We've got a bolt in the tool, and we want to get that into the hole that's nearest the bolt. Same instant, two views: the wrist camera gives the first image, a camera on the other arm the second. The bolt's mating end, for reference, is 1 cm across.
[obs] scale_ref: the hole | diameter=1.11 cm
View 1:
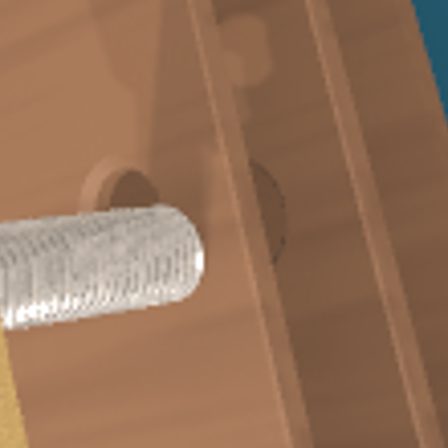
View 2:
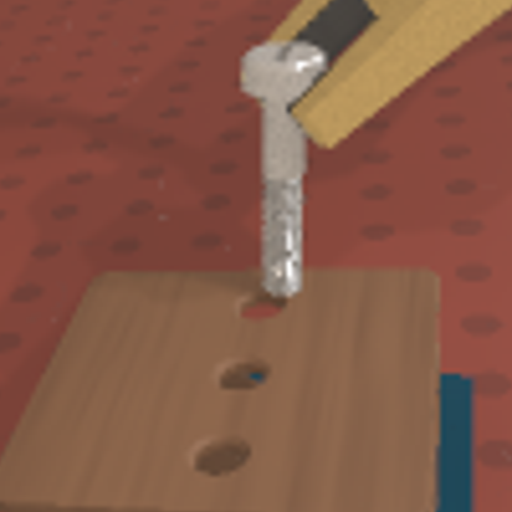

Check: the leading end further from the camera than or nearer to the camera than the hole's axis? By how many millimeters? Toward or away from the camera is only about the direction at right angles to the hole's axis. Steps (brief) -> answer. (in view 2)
View 2: leading end at (283, 287), hole at (260, 304)
View 1: leading end at (169, 252), hole at (119, 218)
Let g be the gap along the axis, d the offset away from view 2's camera, and s the offset to the right in view 2
s ≈ 6.3 mm
In view 2 it looks 3.8 mm out along the axis: 0.85 g + 0.53 d - 0.01 s = 3.8
In view 1 it looks -5.2 mm out along the axis: 0.72 g - 0.64 d - 0.26 s = -5.2
Solving: g = 0.6 mm, d = 6.3 mm
Answer: Further, 6.3 mm
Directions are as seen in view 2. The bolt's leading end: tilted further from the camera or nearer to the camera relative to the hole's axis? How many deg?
Nearer, 3°
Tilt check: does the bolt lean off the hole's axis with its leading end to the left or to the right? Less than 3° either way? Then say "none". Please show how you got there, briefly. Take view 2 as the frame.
Leading end at (283, 287)
50 mm back along its center line: (283, 100)
If it were straight, that would be at (265, 106)
The difference has a component of 18.7 px to the right
At about 4.27 px/mm, that's 18.7 / 4.27 = 4.4 mm
Its tail end leans asin(4.4 / 50) = 5° that way, so its leading end points to the left
Answer: Left
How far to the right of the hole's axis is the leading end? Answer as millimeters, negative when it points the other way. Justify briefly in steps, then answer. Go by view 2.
Leading end at (283, 287), hole at (260, 304)
Gap along the axis ≈ 0.6 mm
Pushed straight in, it lands at (283, 289)
Its miss has a component of 24.7 px to the right
Scale that way ≈ 3.89 px/mm
Offset = 24.7 / 3.89 = 6.3 mm
Answer: +6.3
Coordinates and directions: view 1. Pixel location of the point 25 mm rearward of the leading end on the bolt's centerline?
(11, 275)
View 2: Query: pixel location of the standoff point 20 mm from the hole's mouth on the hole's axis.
(252, 236)
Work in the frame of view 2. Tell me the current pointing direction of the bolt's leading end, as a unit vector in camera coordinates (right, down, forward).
[0.06, 0.85, 0.52]
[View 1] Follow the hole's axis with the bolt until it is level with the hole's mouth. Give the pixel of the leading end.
(173, 252)
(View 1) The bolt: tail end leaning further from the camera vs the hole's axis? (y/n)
No
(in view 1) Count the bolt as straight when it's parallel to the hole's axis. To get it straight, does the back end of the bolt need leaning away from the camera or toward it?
Away from the camera
